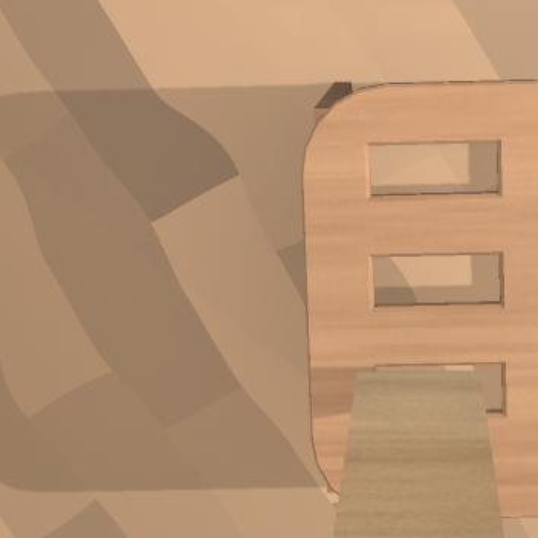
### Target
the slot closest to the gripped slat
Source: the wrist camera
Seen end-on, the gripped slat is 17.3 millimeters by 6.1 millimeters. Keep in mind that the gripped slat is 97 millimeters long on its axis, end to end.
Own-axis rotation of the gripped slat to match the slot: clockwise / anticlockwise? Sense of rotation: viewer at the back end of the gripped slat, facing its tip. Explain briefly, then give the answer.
Across its tip, its midline runs from (357, 391) to (479, 391)
Matched to the slot, that would run from (357, 392) to (479, 389)
So it's rolled about 2° clockwise
Answer: Anticlockwise
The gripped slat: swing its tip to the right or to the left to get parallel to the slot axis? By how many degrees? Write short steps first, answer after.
Tip at (418, 391)
30 mm back along its center line: (418, 479)
If it were straight, that would be at (413, 480)
The difference has a component of 4.9 px to the right
At about 8.48 px/mm, that's 4.9 / 8.48 = 0.6 mm
Its back end leans asin(0.6 / 30) = 1° that way, so its tip points to the left
Answer: 1 degree right
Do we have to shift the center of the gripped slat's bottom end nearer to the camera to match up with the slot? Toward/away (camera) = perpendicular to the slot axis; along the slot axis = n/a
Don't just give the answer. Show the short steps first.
Tip at (418, 391), slot at (439, 391)
Gap along the axis ≈ 7.9 mm
Pushed straight in, it lands at (419, 372)
Its miss has a component of 18.3 px nearer to the camera
Scale that way ≈ 6.56 px/mm
Offset = 18.3 / 6.56 = 2.8 mm
Answer: No
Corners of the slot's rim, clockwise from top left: (375, 368), (501, 365), (502, 414), (377, 416)
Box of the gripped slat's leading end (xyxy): [357, 370, 479, 412]
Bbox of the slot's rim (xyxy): [375, 365, 502, 416]
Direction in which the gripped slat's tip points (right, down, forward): [0.00, -0.10, 1.00]
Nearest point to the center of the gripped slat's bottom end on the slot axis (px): (439, 411)
